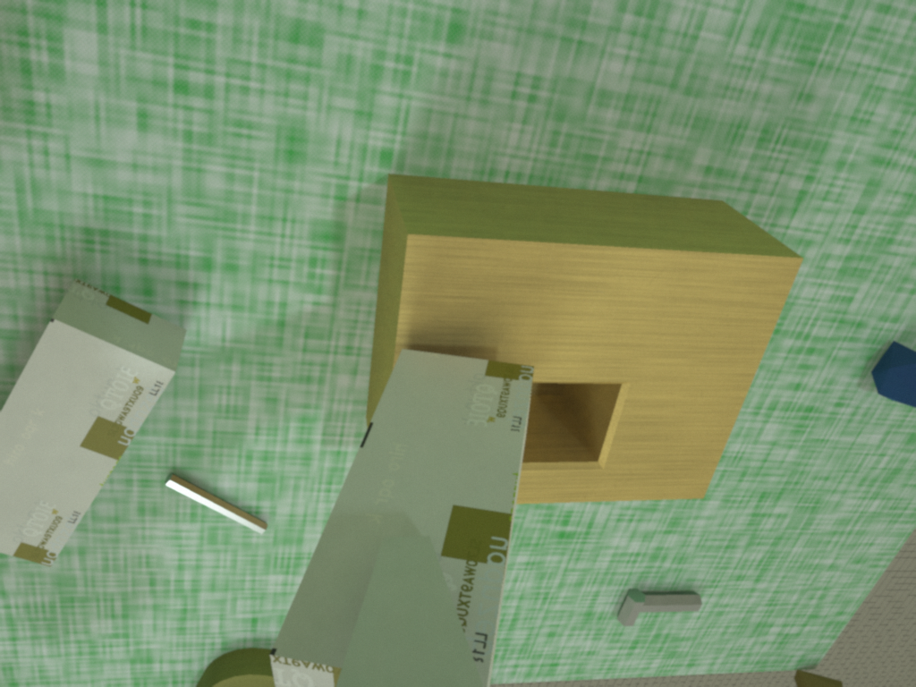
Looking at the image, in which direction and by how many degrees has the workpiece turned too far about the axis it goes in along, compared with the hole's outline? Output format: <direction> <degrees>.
counterclockwise 6

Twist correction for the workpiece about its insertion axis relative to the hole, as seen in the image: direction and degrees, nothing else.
clockwise 6°

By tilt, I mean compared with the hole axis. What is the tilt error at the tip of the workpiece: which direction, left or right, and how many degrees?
Right, 20°

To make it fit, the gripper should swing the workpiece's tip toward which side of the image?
Left

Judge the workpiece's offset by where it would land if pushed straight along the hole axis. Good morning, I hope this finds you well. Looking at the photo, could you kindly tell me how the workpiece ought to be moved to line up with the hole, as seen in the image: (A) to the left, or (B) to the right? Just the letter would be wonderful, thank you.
B

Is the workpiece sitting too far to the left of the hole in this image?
Yes

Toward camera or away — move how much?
28.3 mm away from the camera.

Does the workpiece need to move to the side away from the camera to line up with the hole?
Yes
